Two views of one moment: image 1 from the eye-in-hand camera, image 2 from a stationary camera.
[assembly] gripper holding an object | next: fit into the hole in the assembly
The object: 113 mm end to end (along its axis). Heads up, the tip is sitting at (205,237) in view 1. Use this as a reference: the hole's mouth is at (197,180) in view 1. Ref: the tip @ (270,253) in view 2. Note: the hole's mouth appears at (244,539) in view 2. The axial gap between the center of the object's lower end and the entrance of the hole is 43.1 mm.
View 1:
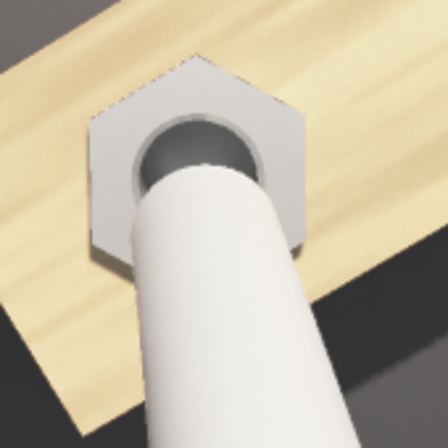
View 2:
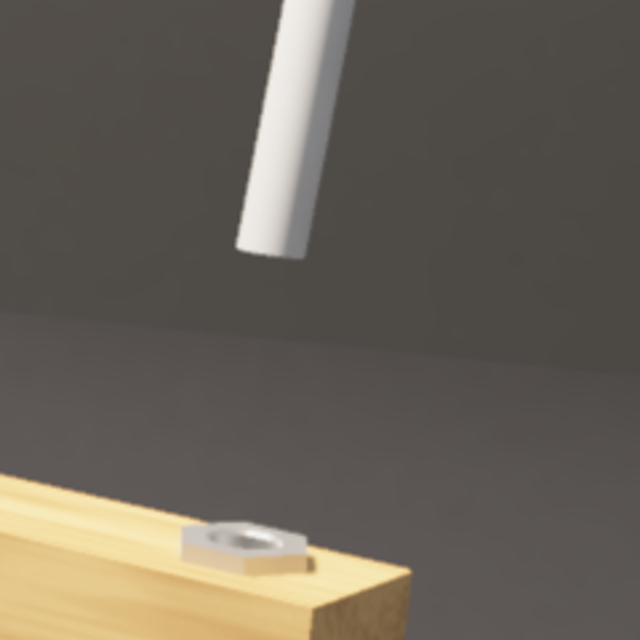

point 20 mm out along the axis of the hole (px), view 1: (195,203)
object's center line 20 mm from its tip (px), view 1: (224,327)
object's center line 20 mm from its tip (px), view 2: (297,117)
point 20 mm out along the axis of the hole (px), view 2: (257,408)
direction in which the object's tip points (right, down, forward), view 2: [-0.16, 0.98, 0.14]
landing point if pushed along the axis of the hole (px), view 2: (240,537)
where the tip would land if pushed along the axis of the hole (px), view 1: (208,179)
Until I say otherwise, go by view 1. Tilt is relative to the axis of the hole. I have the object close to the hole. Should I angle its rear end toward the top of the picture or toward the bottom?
Top
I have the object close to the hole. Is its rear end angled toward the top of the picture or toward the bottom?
Bottom
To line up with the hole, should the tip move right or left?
left
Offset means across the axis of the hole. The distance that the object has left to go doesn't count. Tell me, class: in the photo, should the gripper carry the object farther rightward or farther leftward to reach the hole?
It should carry it farther leftward.
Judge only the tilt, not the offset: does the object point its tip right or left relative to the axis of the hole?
left
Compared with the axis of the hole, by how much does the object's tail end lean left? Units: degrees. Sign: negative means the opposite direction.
-3.6
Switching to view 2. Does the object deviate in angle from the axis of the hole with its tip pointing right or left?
left
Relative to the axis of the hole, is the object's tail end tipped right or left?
right
